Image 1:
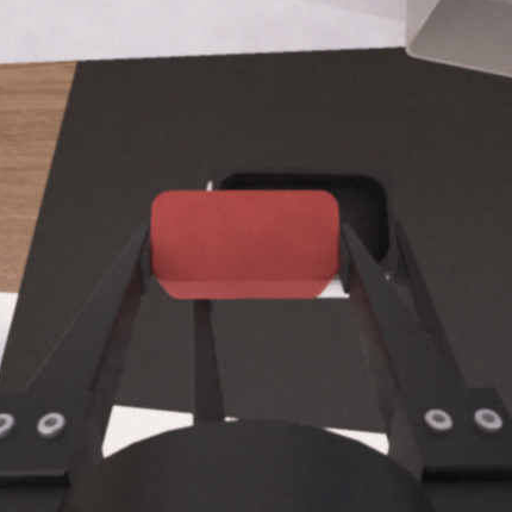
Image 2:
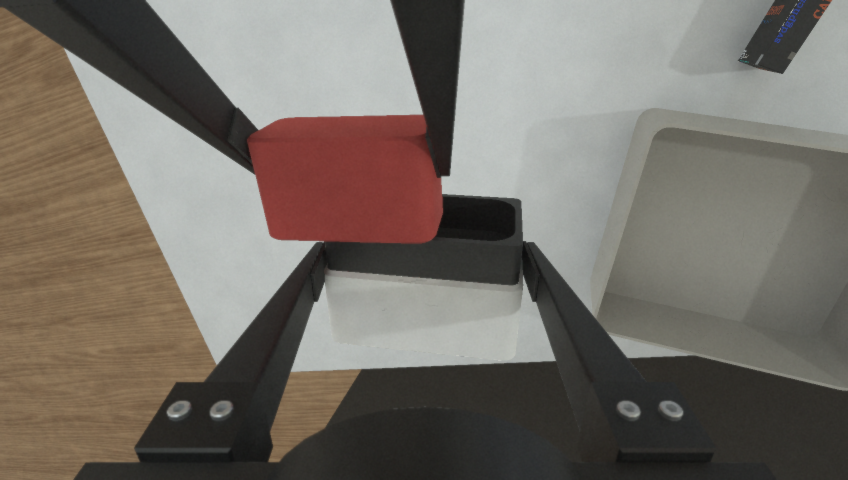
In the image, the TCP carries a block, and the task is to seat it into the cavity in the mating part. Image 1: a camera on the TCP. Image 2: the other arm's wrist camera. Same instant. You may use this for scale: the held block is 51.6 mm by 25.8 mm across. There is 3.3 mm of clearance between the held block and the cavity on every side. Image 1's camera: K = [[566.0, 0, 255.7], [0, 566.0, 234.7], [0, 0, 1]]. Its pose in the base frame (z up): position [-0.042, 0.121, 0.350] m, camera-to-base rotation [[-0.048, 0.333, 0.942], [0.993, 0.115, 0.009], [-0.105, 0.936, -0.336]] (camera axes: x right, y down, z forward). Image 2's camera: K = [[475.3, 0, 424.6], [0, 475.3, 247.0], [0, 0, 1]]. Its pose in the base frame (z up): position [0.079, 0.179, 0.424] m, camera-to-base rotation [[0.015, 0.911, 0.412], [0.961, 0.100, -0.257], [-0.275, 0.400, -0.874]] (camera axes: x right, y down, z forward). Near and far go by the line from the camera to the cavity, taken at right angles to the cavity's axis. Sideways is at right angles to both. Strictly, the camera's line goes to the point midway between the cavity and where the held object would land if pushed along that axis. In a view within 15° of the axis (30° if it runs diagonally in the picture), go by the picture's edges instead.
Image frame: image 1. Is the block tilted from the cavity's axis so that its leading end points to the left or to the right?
right
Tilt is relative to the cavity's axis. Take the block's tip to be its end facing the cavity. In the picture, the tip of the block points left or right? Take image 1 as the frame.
right
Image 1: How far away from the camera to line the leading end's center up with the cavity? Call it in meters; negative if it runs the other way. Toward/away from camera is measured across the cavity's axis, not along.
0.0212
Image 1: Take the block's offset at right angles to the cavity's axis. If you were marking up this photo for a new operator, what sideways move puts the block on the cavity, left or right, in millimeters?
Right, 12.7 mm
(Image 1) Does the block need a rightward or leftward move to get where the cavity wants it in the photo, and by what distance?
Rightward, 12.7 mm
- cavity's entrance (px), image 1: [303, 218]
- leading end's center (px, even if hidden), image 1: [245, 259]
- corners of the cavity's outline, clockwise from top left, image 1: [217, 171], [385, 175], [391, 266], [217, 264]
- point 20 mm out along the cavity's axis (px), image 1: [314, 199]
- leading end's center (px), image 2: [358, 224]
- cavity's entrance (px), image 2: [428, 214]
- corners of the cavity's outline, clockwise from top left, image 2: [358, 191], [515, 200], [515, 242], [329, 229]
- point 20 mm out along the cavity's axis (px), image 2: [428, 156]
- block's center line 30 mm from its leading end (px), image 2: [345, 129]
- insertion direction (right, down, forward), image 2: [0.00, 0.88, 0.48]
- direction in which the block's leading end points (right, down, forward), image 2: [0.06, 0.88, 0.47]
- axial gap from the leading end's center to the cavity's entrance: 0.0018 m
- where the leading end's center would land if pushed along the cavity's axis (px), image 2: [359, 229]
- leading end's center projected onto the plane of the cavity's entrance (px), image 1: [245, 260]
